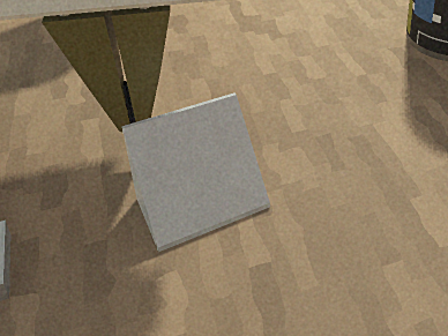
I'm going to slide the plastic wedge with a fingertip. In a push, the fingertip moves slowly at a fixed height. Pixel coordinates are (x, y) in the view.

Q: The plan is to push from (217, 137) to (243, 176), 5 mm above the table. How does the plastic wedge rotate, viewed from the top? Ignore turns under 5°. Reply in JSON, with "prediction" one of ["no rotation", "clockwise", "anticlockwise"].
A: {"prediction": "clockwise"}
